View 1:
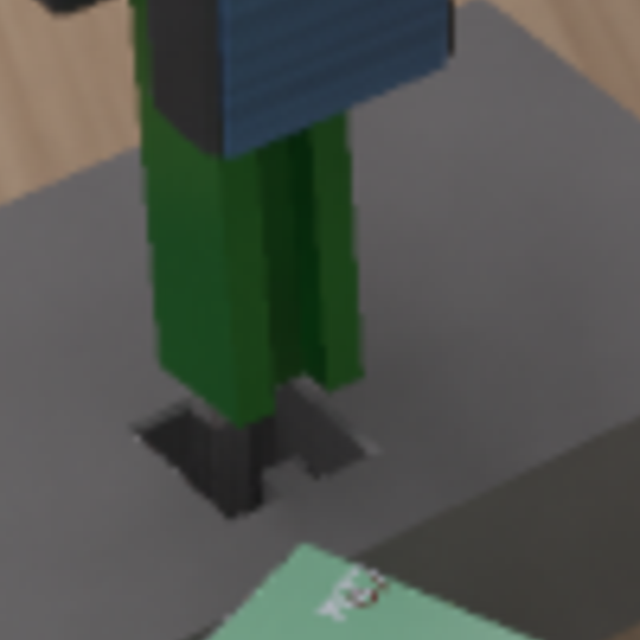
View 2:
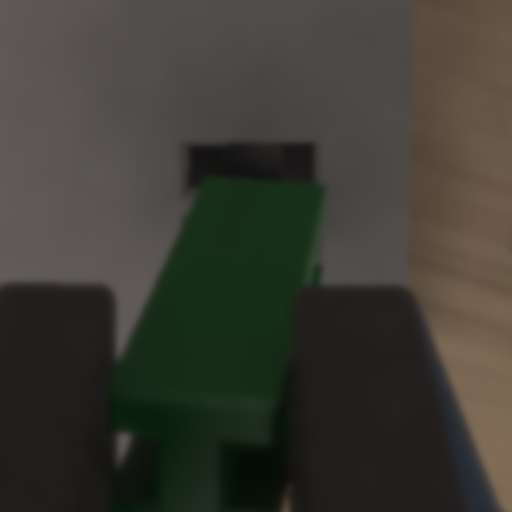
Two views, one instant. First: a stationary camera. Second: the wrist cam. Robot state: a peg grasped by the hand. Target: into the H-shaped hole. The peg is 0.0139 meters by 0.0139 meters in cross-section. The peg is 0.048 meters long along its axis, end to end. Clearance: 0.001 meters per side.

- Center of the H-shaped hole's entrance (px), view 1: (253, 438)
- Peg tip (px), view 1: (261, 377)
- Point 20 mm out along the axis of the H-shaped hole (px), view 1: (246, 272)
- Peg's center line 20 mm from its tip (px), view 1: (248, 191)
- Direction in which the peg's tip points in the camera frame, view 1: [0.04, 0.88, 0.48]
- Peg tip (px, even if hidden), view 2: (264, 235)
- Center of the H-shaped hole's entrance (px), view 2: (251, 205)
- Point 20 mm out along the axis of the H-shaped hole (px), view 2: (252, 287)
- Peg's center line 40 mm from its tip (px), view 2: (206, 422)
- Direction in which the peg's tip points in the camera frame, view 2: [0.13, -0.18, 0.97]
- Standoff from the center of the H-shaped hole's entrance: 8.3 mm
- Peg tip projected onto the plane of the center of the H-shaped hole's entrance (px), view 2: (263, 203)
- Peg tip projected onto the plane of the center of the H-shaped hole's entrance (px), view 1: (264, 445)
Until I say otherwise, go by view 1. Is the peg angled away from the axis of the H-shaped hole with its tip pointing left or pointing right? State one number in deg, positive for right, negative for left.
1.2
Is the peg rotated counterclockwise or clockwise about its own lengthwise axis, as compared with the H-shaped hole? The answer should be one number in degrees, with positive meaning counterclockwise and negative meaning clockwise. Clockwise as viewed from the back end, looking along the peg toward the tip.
-1.3
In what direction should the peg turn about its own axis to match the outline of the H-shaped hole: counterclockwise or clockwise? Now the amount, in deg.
Counterclockwise, 1.3°
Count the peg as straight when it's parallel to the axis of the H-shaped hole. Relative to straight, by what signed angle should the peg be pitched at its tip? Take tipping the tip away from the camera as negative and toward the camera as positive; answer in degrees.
-8.6°
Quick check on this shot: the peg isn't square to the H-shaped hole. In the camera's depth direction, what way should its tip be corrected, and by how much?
Away from the camera, 8.6°
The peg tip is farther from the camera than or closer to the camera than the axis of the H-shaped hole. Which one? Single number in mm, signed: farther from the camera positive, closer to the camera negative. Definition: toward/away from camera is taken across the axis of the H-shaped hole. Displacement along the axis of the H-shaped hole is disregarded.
-1.1
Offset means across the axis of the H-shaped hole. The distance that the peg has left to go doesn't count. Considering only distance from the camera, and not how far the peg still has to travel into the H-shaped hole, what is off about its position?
It is too close to the camera
